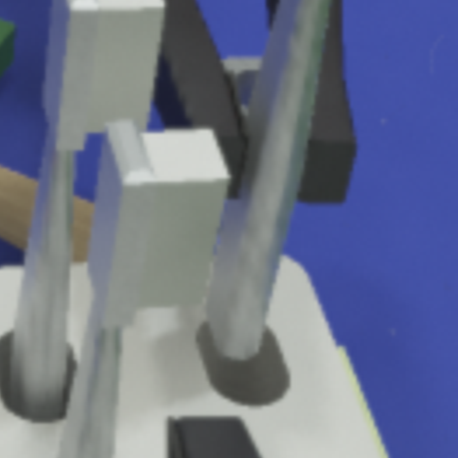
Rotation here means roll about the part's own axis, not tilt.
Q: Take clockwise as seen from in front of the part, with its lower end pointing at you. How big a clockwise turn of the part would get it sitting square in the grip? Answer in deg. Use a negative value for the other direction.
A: -8
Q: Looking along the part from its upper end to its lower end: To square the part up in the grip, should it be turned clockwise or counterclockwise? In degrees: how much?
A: Clockwise, 8°
